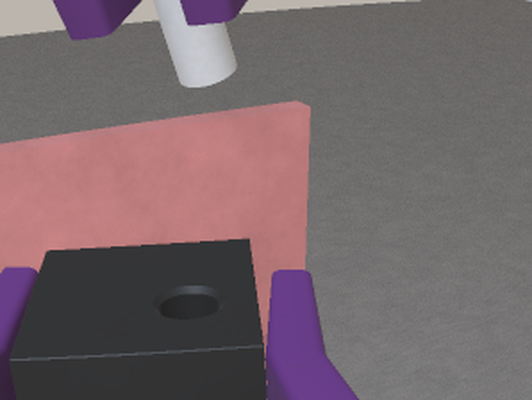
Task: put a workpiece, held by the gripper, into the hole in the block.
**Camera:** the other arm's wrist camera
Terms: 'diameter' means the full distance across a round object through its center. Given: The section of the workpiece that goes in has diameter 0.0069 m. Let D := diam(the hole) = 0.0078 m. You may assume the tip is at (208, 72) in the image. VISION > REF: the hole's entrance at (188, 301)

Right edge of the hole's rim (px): (219, 299)
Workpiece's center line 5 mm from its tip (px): (196, 33)
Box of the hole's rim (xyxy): [158, 288, 219, 316]
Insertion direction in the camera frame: [0.02, 0.94, 0.35]
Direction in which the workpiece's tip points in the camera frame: [0.22, 0.81, 0.55]
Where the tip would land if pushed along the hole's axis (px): (222, 304)
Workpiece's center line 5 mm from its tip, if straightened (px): (205, 29)

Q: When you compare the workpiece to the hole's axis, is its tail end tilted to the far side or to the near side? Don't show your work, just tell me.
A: Near side

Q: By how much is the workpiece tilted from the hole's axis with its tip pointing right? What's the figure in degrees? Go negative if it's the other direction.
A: +13

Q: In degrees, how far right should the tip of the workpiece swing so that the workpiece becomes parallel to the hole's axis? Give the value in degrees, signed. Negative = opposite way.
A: -13

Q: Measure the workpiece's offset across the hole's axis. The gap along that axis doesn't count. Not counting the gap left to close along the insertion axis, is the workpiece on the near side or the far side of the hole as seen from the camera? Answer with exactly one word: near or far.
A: near
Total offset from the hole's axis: 4.5 mm
